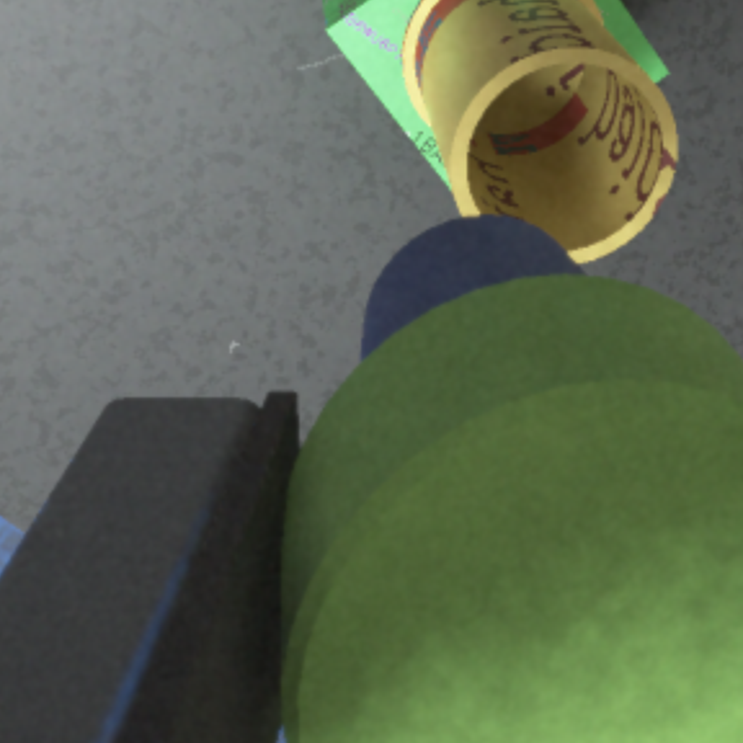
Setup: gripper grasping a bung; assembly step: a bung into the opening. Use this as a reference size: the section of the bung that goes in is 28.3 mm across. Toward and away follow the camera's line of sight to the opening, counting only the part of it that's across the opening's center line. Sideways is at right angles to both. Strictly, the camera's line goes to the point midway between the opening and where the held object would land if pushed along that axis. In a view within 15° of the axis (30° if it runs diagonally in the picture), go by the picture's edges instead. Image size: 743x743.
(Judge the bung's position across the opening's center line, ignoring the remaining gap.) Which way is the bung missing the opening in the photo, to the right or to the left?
It's missing it to the left.
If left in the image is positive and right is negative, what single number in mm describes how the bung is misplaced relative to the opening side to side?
+17.5 mm
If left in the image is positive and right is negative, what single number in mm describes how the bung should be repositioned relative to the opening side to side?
-17.5 mm
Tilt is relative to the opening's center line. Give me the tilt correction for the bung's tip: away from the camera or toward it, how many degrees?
Toward the camera, 1.9°
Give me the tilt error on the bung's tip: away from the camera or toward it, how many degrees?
Away from the camera, 1.9°
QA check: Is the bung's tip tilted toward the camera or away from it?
The tip is tilted 1.9° away from the camera.
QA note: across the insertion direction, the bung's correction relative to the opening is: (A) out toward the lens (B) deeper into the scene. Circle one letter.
B
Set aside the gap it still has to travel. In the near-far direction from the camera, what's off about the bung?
It's too near the camera.
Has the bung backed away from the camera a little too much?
No
